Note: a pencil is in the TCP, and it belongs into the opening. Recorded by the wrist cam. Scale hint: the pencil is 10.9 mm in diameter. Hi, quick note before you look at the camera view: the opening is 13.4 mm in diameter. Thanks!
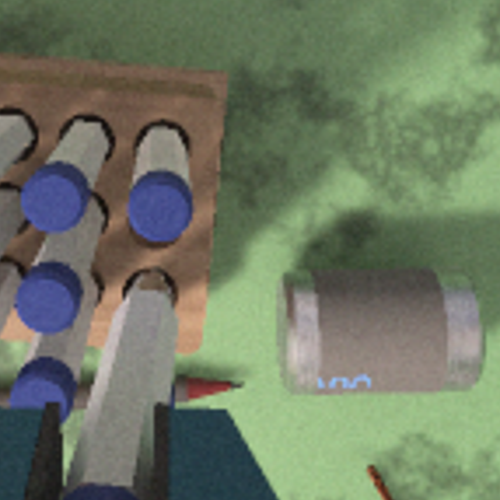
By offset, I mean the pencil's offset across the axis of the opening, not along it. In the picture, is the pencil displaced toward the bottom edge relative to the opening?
No
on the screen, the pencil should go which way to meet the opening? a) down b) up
a
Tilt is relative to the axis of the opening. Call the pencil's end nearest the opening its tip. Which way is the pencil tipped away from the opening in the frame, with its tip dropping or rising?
rising
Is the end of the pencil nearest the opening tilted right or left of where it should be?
right
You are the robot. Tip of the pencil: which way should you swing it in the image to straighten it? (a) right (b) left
b
